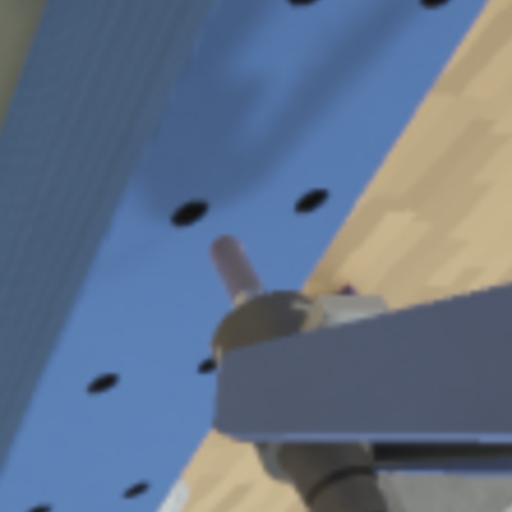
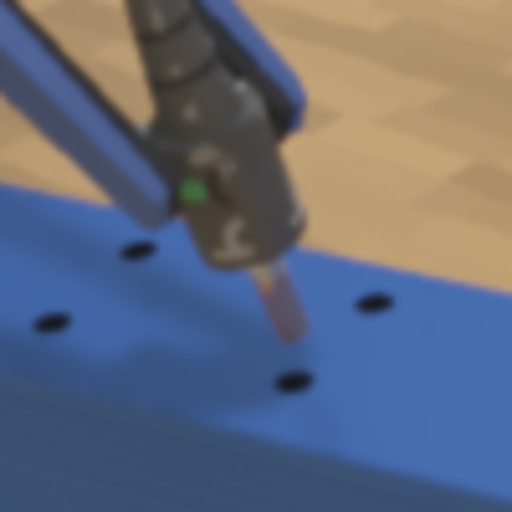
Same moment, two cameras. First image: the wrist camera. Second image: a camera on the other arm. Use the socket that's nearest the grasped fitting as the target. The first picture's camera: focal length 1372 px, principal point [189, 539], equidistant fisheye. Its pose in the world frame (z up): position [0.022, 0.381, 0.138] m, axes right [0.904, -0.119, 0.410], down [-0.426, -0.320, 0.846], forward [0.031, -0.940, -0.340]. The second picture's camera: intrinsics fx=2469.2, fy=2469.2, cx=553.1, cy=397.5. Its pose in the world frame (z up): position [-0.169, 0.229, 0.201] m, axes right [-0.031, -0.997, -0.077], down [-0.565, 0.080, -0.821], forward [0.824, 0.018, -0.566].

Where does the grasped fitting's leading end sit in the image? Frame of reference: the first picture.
[223, 246]

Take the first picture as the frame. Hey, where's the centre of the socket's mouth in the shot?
[190, 213]

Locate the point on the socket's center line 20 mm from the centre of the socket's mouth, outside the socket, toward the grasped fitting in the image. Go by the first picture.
[273, 365]

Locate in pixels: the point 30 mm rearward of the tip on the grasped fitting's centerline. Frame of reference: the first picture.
[331, 469]

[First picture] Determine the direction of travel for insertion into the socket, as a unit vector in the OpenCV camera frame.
[-0.41, -0.85, 0.34]

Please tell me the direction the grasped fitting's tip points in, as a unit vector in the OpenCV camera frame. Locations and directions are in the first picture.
[-0.31, -0.80, 0.51]

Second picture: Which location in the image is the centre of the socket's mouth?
[294, 382]

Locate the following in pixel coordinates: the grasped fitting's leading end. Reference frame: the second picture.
[294, 333]

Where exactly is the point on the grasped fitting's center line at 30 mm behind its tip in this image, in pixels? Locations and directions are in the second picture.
[190, 90]

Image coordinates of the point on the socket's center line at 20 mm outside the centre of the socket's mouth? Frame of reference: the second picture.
[266, 213]

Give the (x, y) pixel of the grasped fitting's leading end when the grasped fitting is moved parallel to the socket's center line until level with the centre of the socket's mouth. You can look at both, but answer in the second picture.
[301, 373]

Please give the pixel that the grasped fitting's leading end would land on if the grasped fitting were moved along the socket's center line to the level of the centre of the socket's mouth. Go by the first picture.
[203, 211]

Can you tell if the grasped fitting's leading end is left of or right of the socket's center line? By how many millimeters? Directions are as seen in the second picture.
Right, 0.8 mm

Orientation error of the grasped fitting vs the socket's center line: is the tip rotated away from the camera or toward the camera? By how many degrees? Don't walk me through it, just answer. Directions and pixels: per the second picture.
Away, 3 deg

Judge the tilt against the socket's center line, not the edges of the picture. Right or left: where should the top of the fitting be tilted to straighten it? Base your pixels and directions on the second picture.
right

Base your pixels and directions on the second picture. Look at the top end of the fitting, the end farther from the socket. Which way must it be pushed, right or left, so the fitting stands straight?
Right
